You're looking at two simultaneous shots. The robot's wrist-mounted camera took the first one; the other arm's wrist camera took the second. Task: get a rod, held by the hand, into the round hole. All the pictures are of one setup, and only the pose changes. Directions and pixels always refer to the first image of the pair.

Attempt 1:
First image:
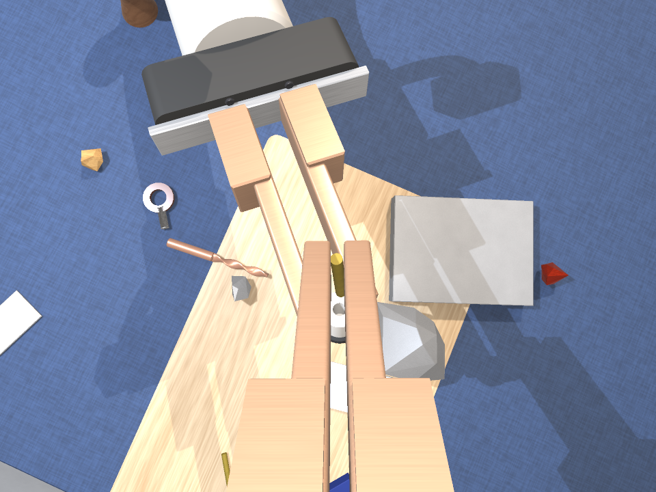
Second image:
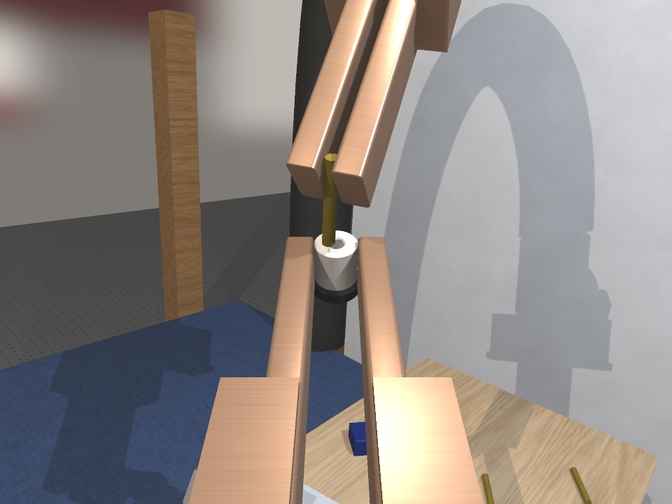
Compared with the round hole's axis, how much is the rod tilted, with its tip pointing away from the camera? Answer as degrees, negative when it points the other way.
0
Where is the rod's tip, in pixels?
(340, 292)

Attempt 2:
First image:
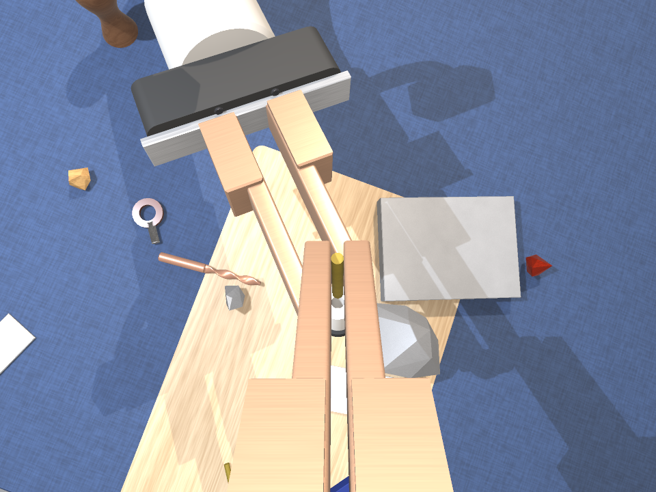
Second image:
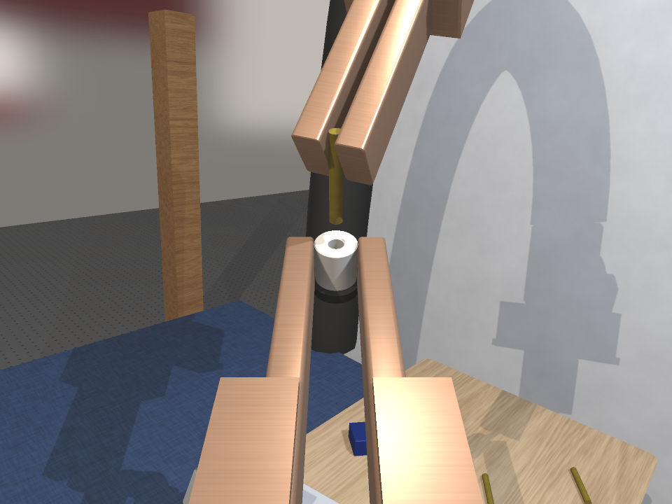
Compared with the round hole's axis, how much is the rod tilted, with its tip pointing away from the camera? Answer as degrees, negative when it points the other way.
0
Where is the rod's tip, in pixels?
(337, 293)

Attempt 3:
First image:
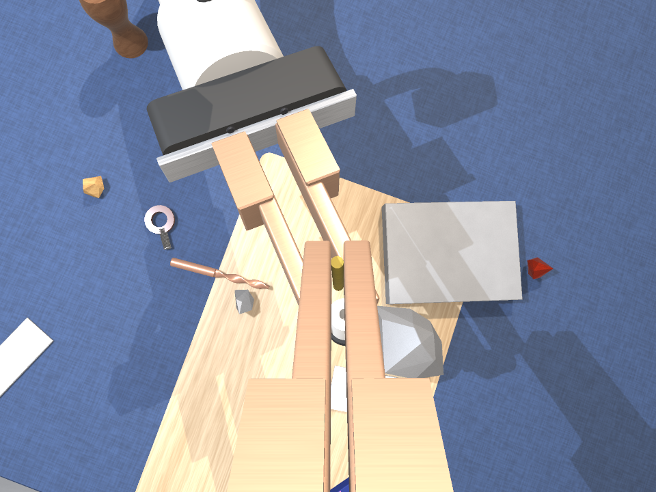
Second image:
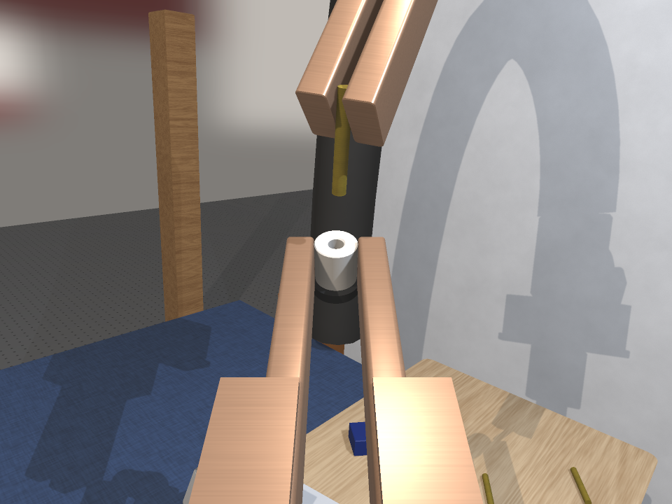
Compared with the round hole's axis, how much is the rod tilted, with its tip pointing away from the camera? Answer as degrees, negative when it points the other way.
+8
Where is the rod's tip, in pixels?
(338, 285)

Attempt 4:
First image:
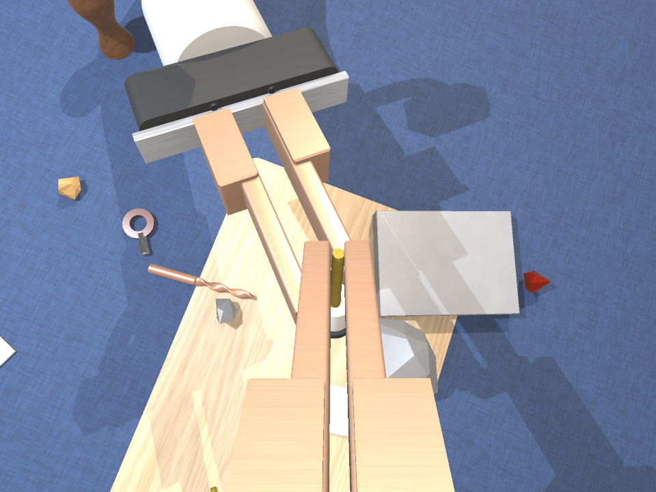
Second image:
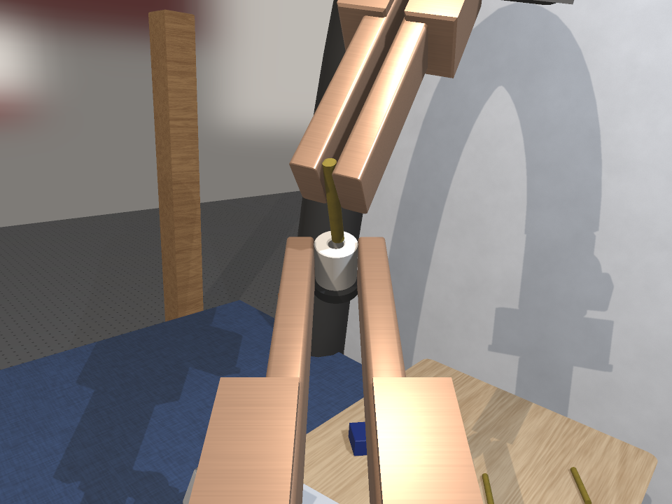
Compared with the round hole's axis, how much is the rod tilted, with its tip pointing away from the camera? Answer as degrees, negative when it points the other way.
-8
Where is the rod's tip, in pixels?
(334, 303)
